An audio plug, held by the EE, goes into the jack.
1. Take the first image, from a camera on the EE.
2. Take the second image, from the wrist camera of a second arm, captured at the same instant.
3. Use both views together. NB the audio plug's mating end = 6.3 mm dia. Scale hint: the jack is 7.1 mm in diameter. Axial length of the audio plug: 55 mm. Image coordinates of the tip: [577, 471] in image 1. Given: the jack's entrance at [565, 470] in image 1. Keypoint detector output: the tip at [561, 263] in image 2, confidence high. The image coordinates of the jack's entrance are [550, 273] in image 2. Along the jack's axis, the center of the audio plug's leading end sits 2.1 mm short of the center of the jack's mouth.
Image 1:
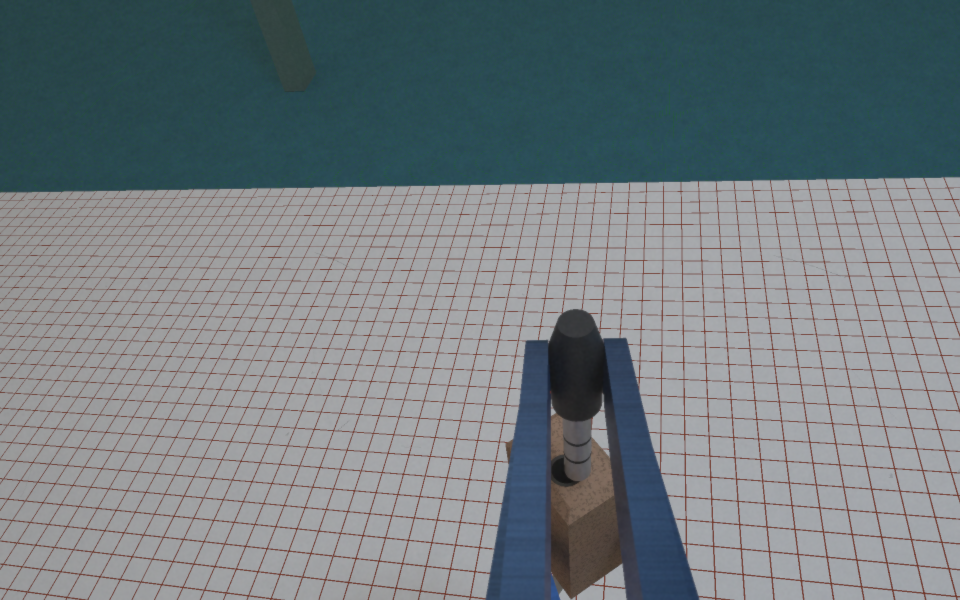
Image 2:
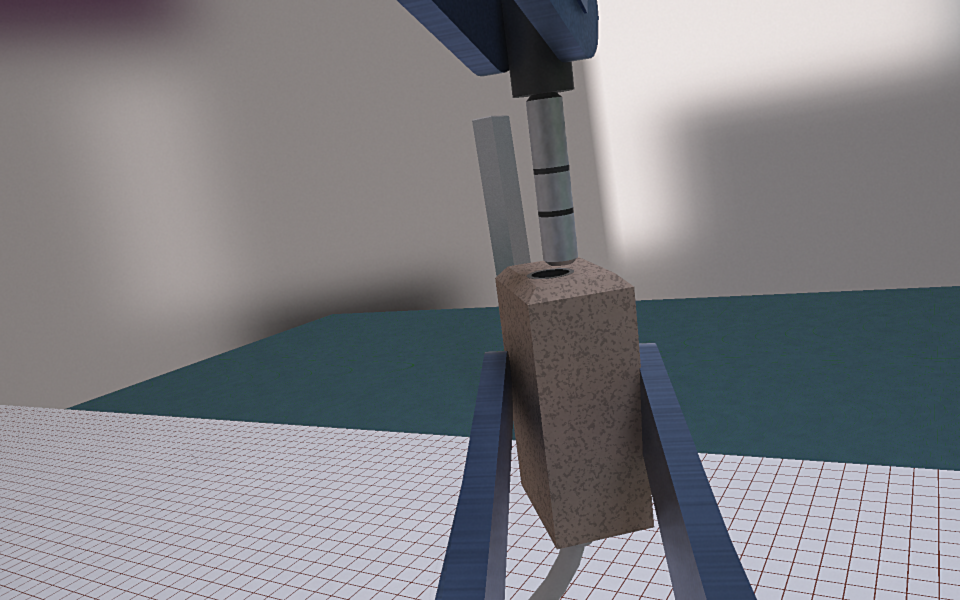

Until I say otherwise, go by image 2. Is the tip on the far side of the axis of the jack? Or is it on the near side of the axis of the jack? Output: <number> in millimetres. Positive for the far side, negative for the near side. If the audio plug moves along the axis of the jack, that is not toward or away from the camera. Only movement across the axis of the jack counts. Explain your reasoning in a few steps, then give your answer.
Image 2: tip at [561, 263], jack at [550, 273]
Image 1: tip at [577, 471], jack at [565, 470]
Let g be the gap along the axis, d the offset away from image 2's camera, and s the offset to the right in image 2
s ≈ 2.2 mm
In image 2 it looks 1.6 mm out along the axis: 0.98 g + 0.2 d = 1.6
In image 1 it looks -0.2 mm out along the axis: 0.49 g + 0.83 d + 0.29 s = -0.2
Solving: g = 2.1 mm, d = -2.2 mm
Answer: -2.2
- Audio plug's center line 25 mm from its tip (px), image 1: [576, 413]
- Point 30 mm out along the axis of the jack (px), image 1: [563, 400]
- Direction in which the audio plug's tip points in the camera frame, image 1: [0.10, 0.67, 0.73]
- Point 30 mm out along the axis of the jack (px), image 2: [532, 108]
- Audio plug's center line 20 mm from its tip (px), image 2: [549, 152]
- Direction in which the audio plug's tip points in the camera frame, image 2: [0.13, 0.97, 0.22]
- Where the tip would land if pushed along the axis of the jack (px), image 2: [562, 274]
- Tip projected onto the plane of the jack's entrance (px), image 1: [577, 475]
